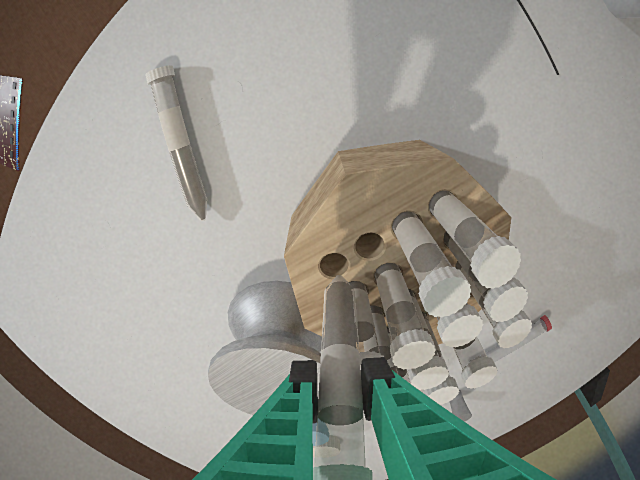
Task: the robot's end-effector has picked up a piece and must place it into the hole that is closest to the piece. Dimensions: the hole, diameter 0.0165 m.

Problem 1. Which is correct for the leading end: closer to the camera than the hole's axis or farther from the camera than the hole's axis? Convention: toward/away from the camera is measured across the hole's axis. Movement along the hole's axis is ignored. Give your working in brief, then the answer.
Leading end at (339, 277), hole at (334, 266)
Gap along the axis ≈ 8.8 mm
Pushed straight in, it lands at (338, 268)
Its miss has a component of 3.0 px farther from the camera
Scale that way ≈ 1.45 px/mm
Offset = 3.0 / 1.45 = 2.1 mm
Final answer: farther
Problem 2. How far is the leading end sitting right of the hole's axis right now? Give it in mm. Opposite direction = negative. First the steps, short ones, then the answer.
Leading end at (339, 277), hole at (334, 266)
Gap along the axis ≈ 8.8 mm
Pushed straight in, it lands at (338, 268)
Its miss has a component of 3.8 px right
Scale that way ≈ 1.75 px/mm
Offset = 3.8 / 1.75 = 2.2 mm
Final answer: 2.2
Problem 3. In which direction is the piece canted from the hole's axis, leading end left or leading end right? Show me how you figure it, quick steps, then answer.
Leading end at (339, 277)
50 mm back along its center line: (340, 346)
If it were straight, that would be at (346, 346)
The difference has a component of 6.0 px left
At about 2.4 px/mm, that's 6.0 / 2.4 = 2.5 mm
Its back end leans asin(2.5 / 50) = 3° that way, so its leading end points right
Final answer: right
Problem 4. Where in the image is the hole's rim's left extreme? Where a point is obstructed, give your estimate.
(319, 267)
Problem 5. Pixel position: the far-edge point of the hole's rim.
(335, 277)
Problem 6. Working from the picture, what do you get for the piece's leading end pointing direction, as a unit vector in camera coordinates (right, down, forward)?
[0.05, -0.45, 0.89]
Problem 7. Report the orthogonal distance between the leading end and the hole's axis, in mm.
3.0
